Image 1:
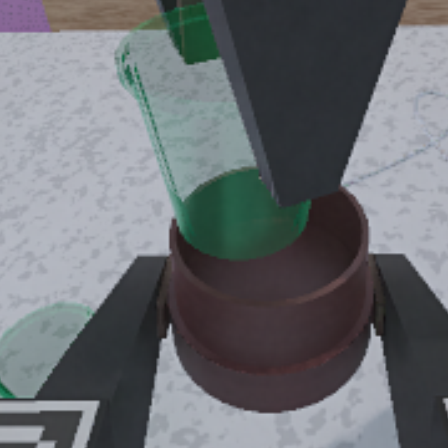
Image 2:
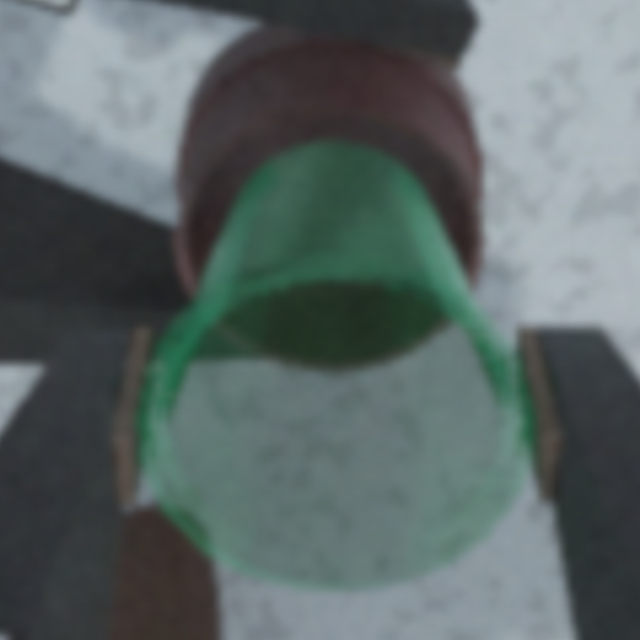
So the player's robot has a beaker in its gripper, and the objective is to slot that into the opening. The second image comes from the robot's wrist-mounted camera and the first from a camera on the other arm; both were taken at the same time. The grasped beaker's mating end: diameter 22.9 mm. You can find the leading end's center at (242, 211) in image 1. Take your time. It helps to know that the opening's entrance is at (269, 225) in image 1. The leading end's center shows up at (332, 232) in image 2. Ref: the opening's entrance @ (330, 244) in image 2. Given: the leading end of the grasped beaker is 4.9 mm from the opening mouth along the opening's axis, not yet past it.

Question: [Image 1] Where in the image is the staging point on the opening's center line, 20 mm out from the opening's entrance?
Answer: (266, 134)

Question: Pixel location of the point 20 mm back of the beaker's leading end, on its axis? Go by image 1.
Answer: (238, 115)

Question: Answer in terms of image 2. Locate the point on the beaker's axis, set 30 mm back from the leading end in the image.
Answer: (335, 416)

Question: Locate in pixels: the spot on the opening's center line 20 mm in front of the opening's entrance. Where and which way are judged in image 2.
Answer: (331, 355)

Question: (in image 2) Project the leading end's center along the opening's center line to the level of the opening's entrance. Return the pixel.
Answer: (332, 208)

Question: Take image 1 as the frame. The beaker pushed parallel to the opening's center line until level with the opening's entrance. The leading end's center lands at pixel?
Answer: (244, 232)

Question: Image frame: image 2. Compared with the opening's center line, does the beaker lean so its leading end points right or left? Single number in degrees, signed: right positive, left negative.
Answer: 0

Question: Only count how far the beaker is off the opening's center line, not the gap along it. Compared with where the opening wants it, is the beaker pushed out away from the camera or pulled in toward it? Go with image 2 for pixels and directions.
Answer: Pulled in

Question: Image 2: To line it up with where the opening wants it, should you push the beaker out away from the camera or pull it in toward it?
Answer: Push out
